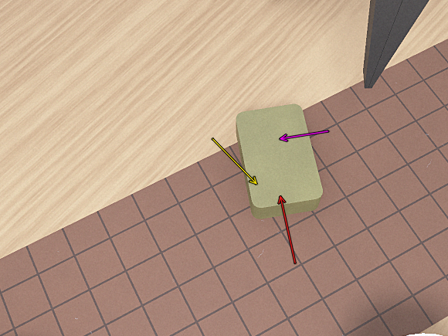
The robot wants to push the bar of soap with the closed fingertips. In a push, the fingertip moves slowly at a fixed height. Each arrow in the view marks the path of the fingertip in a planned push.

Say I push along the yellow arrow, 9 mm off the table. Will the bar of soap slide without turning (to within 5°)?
No.
